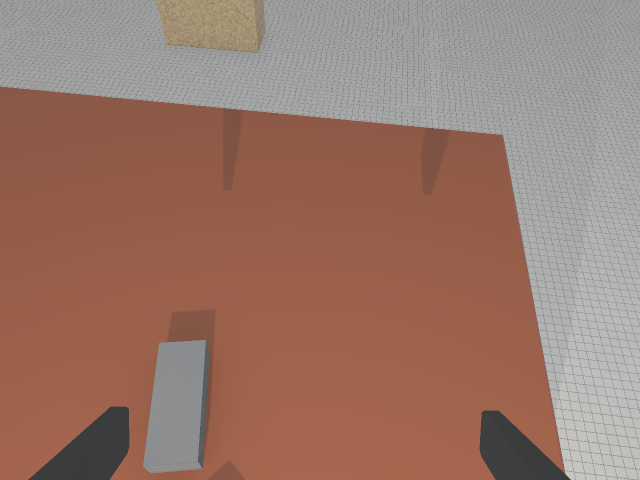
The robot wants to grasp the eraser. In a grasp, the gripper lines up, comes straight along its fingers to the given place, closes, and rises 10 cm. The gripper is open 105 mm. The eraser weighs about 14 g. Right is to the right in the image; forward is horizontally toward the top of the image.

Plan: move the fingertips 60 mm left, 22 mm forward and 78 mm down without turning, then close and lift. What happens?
It's held firmly, and lifts cleanly.

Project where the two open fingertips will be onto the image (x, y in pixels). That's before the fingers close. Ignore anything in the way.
(55, 431) and (289, 433)

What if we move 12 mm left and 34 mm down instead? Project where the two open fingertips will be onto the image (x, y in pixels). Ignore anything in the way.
(122, 457) and (420, 460)

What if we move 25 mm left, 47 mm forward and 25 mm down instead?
(111, 325) and (375, 328)
